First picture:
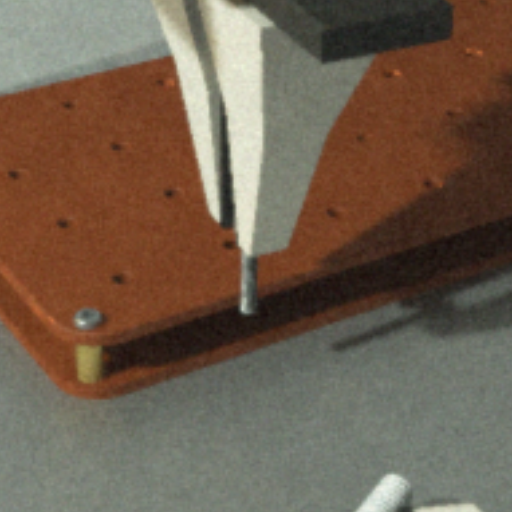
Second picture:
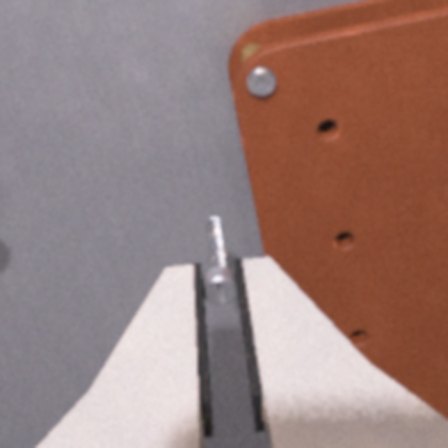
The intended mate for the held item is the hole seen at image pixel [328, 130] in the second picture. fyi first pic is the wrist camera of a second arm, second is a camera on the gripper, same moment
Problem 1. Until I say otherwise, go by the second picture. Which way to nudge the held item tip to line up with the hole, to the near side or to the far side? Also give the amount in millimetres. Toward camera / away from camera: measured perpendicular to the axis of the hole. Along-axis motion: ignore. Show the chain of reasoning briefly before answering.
The second picture: leading end at (213, 223), hole at (328, 130)
The first picture: leading end at (249, 310), hole at (123, 278)
Let g be the gap along the axis, d the offset away from the second picture's camera, and s the offset to the right in the second picture
s ≈ -24.8 mm
In the second picture it looks 7.6 mm out along the axis: 0.5 g + 0.85 d + 0.16 s = 7.6
In the first picture it looks -7.0 mm out along the axis: 0.85 g + 0.26 d + 0.46 s = -7.0
Solving: g = 1.2 mm, d = 12.9 mm
So: 12.9 mm to the near side

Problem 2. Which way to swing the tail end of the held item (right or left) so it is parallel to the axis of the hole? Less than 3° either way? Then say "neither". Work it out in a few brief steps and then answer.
Leading end at (213, 223)
10 mm back along its center line: (217, 255)
If it were straight, that would be at (217, 255)
The difference has a component of 0.4 px left
At about 5.66 px/mm, that's 0.4 / 5.66 = 0.1 mm
Its tail end leans asin(0.1 / 10) = 1° that way, so its leading end points right
So: neither
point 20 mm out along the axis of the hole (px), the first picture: (119, 186)
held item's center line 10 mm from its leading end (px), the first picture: (250, 263)
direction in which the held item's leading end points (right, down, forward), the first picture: [0.00, 0.90, 0.44]
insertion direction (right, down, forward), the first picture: [0.00, 0.90, 0.43]
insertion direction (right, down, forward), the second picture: [-0.05, -0.38, 0.92]
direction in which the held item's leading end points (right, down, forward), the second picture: [-0.04, -0.38, 0.92]
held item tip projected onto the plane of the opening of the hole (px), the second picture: (213, 219)
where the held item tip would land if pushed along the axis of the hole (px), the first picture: (249, 316)
